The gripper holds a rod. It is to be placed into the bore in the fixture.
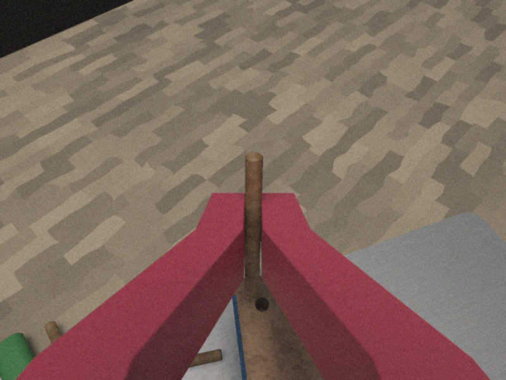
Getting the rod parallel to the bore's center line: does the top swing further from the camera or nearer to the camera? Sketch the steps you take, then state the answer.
If it were straight, the rod would be seen about 21° from end-on
It's seen about 42° from end-on
Its top leans 42 - 21 = 21° further from the camera, so its leading end points nearer to the camera
Final answer: nearer
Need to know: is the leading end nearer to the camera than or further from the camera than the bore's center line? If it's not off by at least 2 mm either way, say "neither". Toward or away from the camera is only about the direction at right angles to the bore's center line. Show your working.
Leading end at (252, 293), bore at (262, 304)
Gap along the axis ≈ 5.7 mm
Pushed straight in, it lands at (252, 299)
Its miss has a component of 4.2 px further from the camera
Scale that way ≈ 2.85 px/mm
Offset = 4.2 / 2.85 = 1.5 mm
Final answer: neither
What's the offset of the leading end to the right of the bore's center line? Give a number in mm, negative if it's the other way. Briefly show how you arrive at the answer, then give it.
Leading end at (252, 293), bore at (262, 304)
Gap along the axis ≈ 5.7 mm
Pushed straight in, it lands at (252, 299)
Its miss has a component of 10.2 px to the left
Scale that way ≈ 2.9 px/mm
Offset = 10.2 / 2.9 = 3.5 mm
Final answer: -3.5
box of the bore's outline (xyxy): [254, 297, 269, 311]
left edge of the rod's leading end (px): (246, 293)
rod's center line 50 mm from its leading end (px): (254, 159)
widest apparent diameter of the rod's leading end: 12 px
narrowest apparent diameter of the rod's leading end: 9 px
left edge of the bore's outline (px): (254, 304)
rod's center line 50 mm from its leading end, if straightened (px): (251, 209)
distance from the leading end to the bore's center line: 3.8 mm
